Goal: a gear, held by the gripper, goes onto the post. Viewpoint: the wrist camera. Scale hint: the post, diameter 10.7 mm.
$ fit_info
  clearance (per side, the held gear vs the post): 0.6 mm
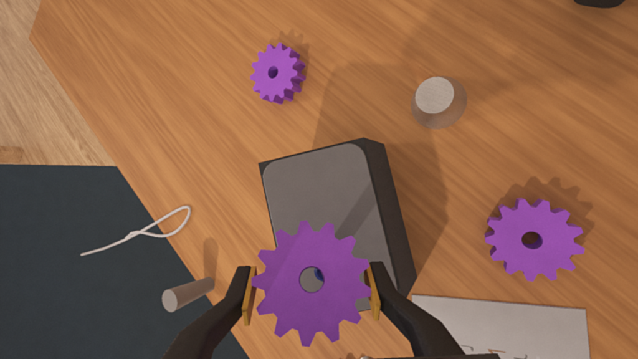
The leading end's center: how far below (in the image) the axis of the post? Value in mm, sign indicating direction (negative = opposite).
+2.1

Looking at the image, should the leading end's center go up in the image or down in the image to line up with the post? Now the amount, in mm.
up, 2.1 mm

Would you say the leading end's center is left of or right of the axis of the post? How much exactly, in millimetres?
left, 5.5 mm

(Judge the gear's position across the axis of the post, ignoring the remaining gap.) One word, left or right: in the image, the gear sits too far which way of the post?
left

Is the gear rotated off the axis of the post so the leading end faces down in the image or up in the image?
down

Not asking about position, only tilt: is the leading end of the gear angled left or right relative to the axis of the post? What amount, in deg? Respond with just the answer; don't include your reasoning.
left, 7°

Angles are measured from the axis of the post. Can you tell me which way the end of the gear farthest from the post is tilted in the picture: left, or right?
Right

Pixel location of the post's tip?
[323, 272]

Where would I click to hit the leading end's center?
[311, 279]

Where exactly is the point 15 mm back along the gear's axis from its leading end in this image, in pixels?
[311, 279]

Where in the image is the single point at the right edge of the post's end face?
[330, 272]

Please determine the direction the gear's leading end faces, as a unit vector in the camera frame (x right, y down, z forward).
[-0.02, 0.32, 0.95]

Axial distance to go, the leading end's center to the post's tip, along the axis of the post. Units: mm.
Can't tell exactly when looking along the axis: about 0 to 12 mm. A look from the side would settle it.

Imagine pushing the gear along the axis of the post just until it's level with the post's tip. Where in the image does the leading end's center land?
[313, 276]

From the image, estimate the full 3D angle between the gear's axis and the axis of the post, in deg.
16°
